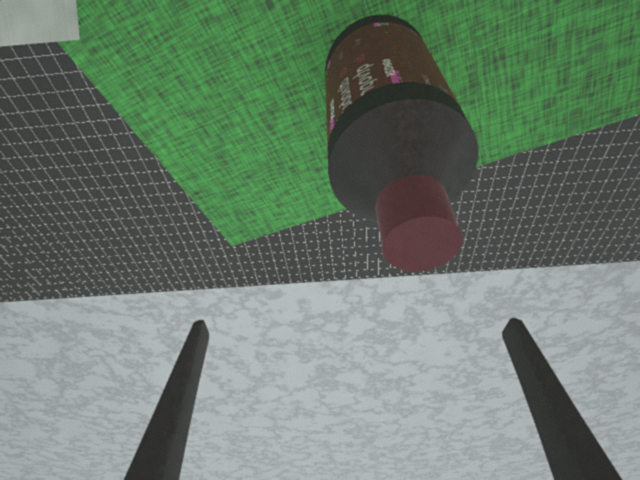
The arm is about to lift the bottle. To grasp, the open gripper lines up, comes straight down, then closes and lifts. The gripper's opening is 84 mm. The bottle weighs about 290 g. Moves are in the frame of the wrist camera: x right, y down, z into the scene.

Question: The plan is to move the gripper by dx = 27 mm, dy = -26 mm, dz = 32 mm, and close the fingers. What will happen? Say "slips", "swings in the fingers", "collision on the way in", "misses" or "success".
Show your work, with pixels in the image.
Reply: Open fingertips: (306, 236) and (538, 235)
Their height above the table: 150 mm
Way in: clear.
The fingers overlap it by 5 mm from their tips.
Width at the pads: 27 mm
Once gripped, the pads press on it head-on.
Weight: about 290 g
Center of mass: (388, 119), 1 mm horizontally from the middle of where it's gripped
The pads can hold that.
Answer: success
